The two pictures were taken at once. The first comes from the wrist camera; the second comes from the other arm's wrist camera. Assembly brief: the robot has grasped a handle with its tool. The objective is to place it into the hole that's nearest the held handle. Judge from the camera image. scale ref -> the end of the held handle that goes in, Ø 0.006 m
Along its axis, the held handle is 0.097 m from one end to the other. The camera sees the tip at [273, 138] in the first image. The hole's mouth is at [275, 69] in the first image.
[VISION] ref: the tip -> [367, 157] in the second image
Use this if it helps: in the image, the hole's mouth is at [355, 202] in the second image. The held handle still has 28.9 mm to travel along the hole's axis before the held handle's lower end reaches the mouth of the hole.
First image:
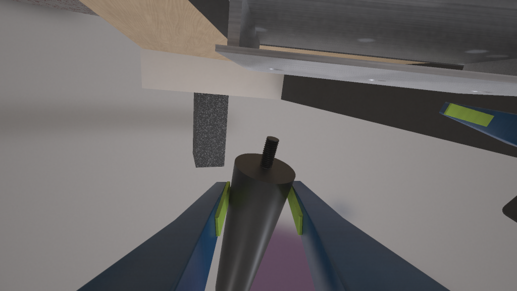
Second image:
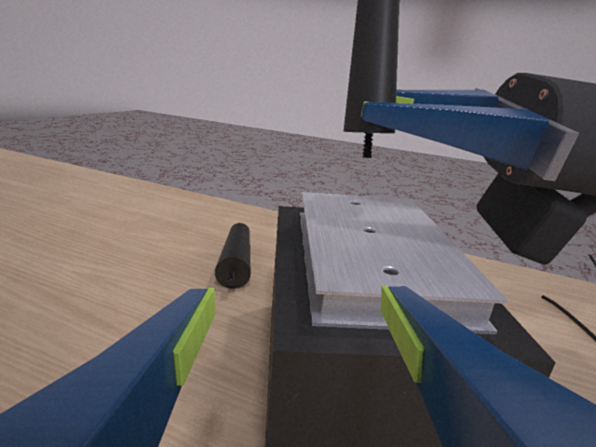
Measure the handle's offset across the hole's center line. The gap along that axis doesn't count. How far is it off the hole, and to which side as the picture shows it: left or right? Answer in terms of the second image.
3 mm to the right
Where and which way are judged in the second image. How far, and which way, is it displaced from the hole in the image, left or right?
3 mm right
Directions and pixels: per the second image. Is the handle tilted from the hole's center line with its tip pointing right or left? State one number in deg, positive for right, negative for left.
5
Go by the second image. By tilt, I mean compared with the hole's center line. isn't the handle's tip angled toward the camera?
yes
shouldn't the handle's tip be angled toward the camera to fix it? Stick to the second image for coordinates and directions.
no
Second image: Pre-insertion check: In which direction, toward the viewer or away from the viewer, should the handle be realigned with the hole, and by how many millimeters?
Away from the viewer, 2 mm
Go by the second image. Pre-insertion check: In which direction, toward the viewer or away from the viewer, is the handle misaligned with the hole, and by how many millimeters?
Toward the viewer, 2 mm
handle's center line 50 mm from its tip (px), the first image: [248, 226]
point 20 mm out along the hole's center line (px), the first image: [269, 116]
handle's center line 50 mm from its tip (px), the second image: [373, 65]
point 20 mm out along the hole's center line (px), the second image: [360, 171]
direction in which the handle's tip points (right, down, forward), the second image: [-0.03, 0.96, 0.26]
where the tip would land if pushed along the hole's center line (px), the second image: [359, 204]
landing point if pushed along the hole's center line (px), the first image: [282, 69]
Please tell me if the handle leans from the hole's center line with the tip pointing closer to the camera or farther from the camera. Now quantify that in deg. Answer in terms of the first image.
closer, 3°
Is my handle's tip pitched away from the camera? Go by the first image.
No.
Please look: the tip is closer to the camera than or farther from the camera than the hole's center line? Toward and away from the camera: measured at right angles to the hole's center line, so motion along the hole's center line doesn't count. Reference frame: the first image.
closer
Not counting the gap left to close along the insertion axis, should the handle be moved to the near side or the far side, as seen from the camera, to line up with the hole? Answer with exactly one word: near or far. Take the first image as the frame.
far
